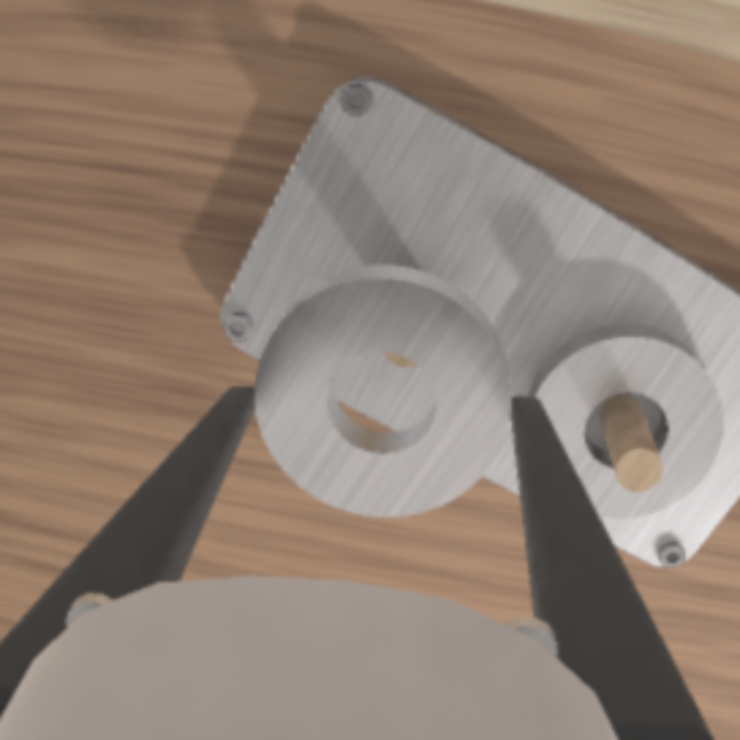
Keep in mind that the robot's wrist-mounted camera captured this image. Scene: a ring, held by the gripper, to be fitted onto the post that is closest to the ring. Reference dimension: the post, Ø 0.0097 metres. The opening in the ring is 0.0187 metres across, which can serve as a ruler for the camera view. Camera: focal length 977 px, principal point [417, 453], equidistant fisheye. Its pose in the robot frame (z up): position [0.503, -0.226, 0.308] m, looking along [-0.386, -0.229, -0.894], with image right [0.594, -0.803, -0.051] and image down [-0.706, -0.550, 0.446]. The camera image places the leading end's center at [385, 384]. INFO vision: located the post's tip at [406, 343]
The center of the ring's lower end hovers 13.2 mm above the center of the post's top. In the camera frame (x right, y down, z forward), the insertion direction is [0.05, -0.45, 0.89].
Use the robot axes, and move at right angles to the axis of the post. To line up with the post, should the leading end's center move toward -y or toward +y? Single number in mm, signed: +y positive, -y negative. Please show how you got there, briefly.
Move to the right ≈ 2.4 mm, along [0.44, -0.90, 0.00]
Move further from the camera ≈ -3.4 mm, along [-0.90, -0.44, 0.00]
y: 2.4 × -0.9 + -3.4 × -0.44 = -0.7 mm
=> -0.7

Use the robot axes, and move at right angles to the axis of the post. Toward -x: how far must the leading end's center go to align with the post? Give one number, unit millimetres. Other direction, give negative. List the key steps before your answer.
Move to the right ≈ 2.4 mm, along [0.44, -0.90, 0.00]
Move further from the camera ≈ -3.4 mm, along [-0.90, -0.44, 0.00]
x: 2.4 × 0.44 + -3.4 × -0.9 = 4.1 mm
=> -4.1

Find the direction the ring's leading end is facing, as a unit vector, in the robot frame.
[-0.02, -0.01, -1.00]

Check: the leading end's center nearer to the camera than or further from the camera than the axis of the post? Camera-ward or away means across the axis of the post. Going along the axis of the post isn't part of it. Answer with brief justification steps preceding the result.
Leading end at [385, 384], post at [406, 343]
Gap along the axis ≈ 13.2 mm
Pushed straight on, it lands at [391, 357]
Its miss has a component of 16.8 px further from the camera
Scale that way ≈ 4.96 px/mm
Offset = 16.8 / 4.96 = 3.4 mm
=> Further

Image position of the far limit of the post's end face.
[402, 367]

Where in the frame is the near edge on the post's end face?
[411, 319]

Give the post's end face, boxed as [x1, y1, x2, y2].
[381, 319, 432, 367]

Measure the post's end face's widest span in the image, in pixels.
52 px

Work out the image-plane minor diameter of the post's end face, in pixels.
48 px

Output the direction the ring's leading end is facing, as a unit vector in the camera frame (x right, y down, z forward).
[0.05, -0.43, 0.90]

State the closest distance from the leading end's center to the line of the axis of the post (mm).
4.1 mm
